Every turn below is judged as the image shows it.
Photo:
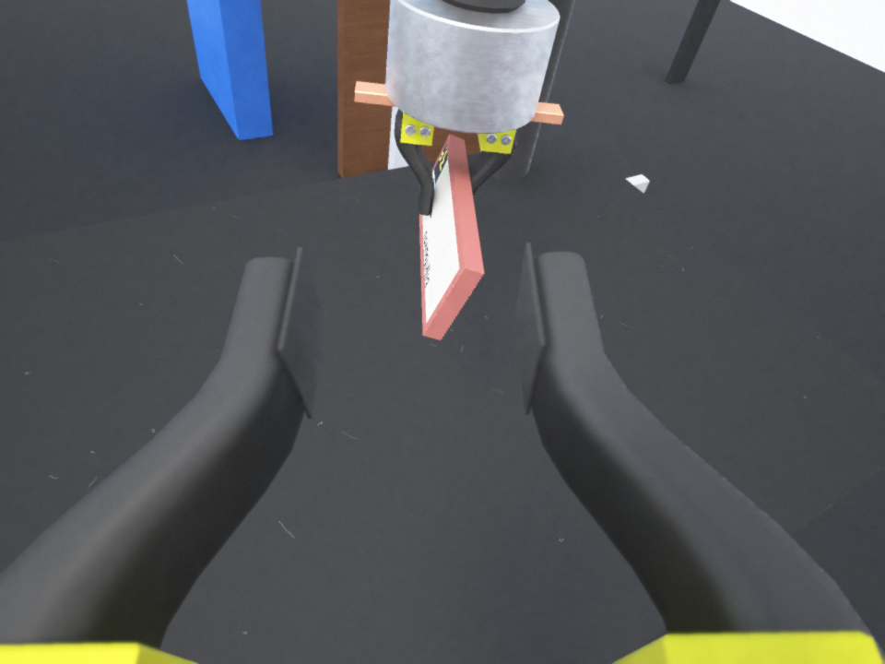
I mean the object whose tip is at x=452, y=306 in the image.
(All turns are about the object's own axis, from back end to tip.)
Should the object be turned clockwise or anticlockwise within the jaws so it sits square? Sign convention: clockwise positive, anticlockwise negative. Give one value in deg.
-17

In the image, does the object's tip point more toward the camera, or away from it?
Toward

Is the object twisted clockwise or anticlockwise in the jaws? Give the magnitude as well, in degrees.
Clockwise, 17 deg
